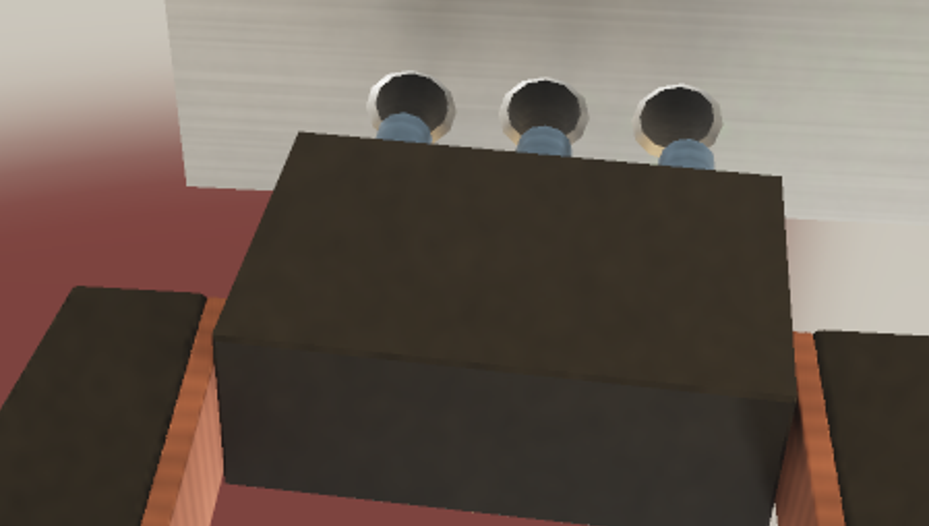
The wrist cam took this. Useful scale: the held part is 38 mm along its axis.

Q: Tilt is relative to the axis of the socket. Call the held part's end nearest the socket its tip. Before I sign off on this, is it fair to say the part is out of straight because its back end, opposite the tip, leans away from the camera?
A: No
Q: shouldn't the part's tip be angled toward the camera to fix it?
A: yes
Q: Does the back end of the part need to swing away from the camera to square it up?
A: Yes
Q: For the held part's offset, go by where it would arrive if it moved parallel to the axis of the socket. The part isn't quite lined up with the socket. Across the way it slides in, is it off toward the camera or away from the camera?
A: toward
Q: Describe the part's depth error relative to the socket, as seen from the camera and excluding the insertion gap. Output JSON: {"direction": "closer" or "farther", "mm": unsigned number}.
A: {"direction": "closer", "mm": 2.3}
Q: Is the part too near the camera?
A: Yes
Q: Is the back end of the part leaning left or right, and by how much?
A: Left, 4°
